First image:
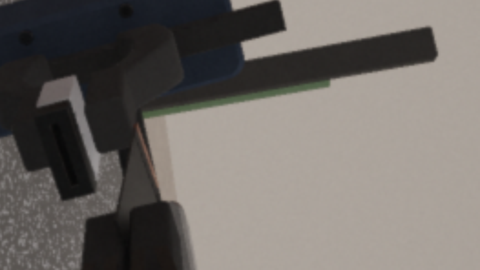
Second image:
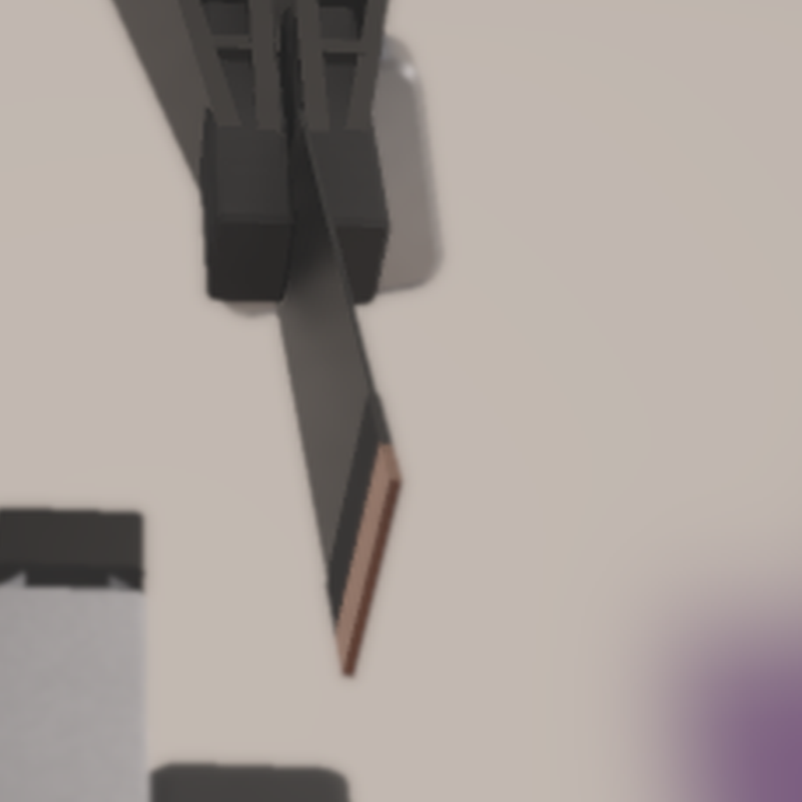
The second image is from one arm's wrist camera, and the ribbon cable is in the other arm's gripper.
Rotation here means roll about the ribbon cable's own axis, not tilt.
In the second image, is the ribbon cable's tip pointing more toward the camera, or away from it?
Toward
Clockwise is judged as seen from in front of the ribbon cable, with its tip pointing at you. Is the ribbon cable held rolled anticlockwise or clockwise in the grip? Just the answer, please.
Clockwise
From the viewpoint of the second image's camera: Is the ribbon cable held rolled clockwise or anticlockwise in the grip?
Clockwise
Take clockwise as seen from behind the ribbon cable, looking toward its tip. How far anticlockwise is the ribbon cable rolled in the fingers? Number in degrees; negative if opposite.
4
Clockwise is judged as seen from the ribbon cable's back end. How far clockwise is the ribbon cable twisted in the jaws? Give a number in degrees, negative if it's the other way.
-4
